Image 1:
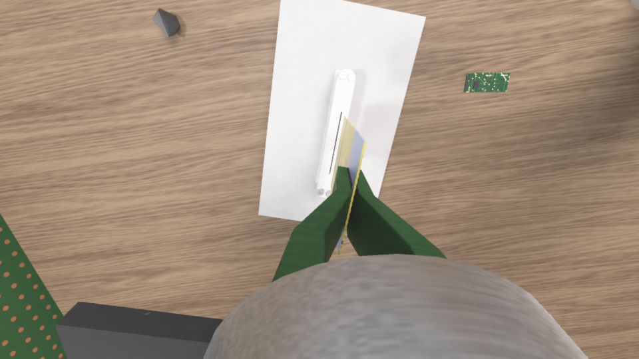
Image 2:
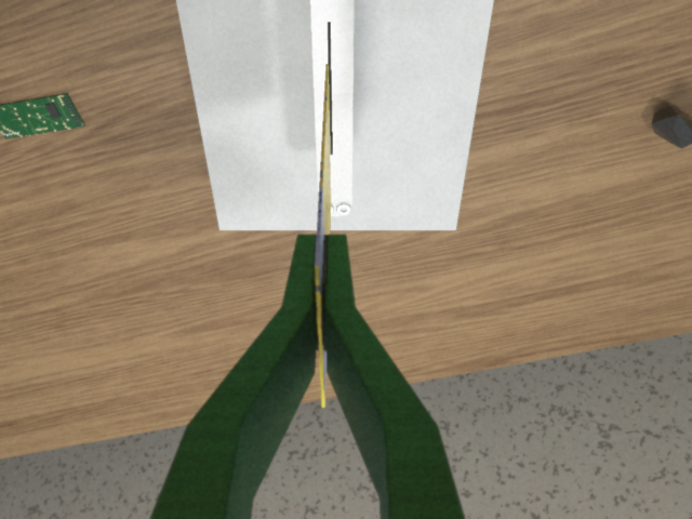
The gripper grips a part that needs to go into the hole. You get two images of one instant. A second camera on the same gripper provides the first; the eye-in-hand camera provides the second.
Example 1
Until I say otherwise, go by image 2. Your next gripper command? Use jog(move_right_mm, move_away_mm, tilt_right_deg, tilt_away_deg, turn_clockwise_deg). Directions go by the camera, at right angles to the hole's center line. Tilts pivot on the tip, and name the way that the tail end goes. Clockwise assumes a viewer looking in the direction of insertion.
jog(0.0, 0.2, 0, 0, 0)
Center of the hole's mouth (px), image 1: (335, 144)
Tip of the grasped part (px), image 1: (337, 152)
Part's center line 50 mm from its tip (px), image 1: (343, 175)
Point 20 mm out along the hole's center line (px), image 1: (336, 149)
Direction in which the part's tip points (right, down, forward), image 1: [-0.01, -0.33, 0.94]
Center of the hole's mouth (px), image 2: (330, 93)
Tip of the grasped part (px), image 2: (328, 138)
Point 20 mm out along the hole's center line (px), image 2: (329, 124)
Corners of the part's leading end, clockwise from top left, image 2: (325, 67), (328, 67), (331, 198), (328, 198)
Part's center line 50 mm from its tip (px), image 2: (324, 241)
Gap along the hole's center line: 28.5 mm
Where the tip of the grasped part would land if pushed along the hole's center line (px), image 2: (330, 93)
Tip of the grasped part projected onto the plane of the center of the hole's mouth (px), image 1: (335, 144)
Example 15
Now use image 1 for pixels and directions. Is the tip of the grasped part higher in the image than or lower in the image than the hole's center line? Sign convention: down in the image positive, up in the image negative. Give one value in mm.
+0.2
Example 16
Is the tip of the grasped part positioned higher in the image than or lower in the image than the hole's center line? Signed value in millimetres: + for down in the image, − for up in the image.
+0.2
